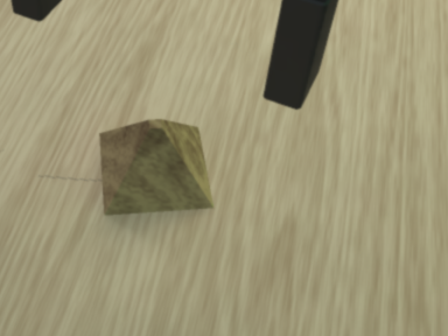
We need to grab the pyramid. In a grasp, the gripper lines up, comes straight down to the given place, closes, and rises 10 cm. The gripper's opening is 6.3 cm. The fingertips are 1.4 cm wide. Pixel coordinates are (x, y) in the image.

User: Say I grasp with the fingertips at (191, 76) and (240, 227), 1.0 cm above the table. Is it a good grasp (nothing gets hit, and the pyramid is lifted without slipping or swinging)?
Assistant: No.
